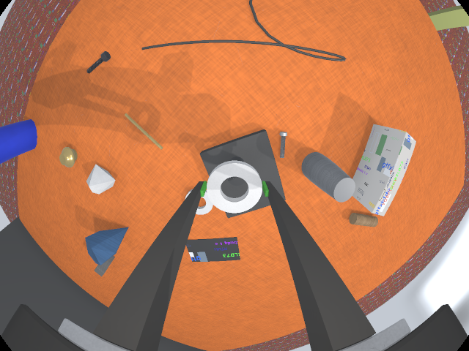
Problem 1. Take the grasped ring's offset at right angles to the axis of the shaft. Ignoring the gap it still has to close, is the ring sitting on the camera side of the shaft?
Yes
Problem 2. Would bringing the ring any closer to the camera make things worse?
Yes
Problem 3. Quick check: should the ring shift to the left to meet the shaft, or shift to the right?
It should shift to the right.
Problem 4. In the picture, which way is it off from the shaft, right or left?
left
